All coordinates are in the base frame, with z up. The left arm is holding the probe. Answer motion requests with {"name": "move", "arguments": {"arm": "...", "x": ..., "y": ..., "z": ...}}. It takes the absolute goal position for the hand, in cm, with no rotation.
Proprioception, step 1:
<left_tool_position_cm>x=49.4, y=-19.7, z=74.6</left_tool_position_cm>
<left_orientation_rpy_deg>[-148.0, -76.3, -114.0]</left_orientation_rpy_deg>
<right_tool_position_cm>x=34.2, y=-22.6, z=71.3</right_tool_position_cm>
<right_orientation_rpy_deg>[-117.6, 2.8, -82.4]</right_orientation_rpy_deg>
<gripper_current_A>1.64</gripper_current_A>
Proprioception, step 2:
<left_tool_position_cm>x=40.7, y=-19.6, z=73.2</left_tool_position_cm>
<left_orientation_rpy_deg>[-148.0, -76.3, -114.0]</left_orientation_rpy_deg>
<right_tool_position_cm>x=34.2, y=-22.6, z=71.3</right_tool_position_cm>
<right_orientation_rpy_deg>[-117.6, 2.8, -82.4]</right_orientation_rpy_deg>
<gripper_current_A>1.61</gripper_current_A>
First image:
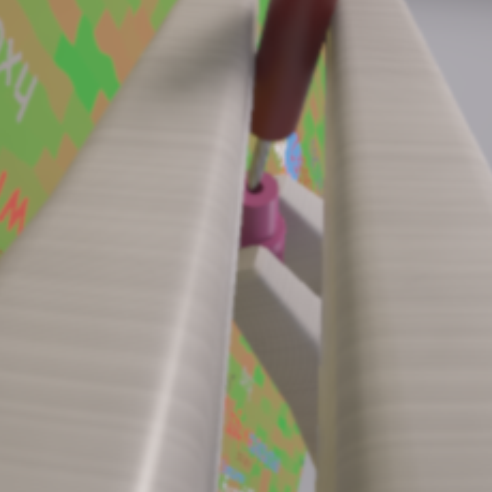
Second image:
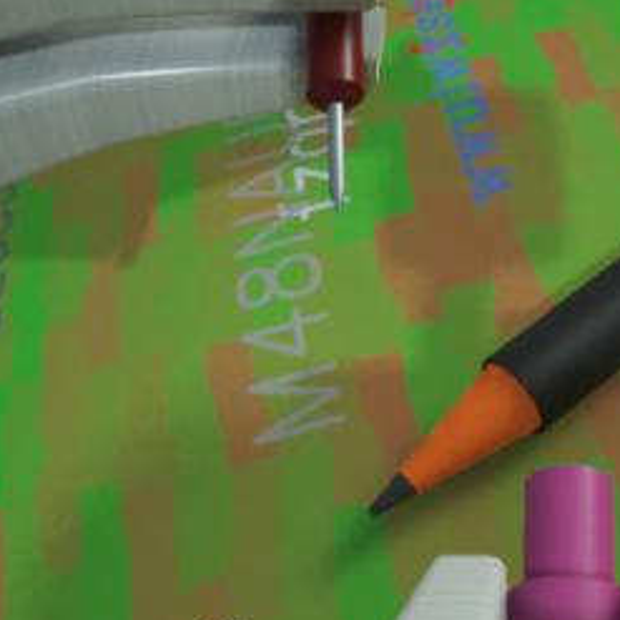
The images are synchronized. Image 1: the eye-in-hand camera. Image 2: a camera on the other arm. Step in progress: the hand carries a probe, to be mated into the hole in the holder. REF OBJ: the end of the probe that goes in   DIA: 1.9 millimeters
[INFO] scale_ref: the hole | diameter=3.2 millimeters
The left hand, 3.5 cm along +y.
{"name": "move", "arguments": {"arm": "left", "x": 40.7, "y": -16.1, "z": 73.2}}

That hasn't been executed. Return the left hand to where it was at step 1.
{"name": "move", "arguments": {"arm": "left", "x": 49.4, "y": -19.7, "z": 74.6}}
